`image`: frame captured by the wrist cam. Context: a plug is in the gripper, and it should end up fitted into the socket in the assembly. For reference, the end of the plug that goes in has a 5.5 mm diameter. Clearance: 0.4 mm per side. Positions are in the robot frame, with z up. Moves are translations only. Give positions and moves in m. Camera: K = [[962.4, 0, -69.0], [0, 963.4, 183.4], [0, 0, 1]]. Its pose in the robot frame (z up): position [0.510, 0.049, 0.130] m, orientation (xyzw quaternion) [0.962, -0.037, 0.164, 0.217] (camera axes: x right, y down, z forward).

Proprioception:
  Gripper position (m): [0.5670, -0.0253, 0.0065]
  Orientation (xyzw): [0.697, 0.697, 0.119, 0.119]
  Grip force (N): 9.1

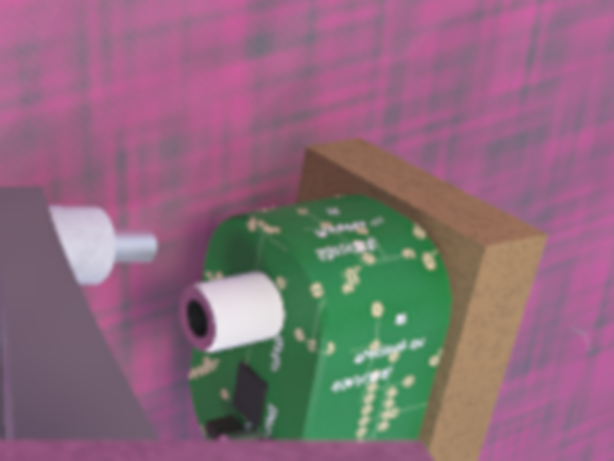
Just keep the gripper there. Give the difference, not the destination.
[0.0000, 0.0000, 0.0000]
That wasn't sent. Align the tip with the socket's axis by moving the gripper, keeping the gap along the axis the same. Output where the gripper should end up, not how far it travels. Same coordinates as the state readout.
[0.5670, -0.0310, 0.0207]
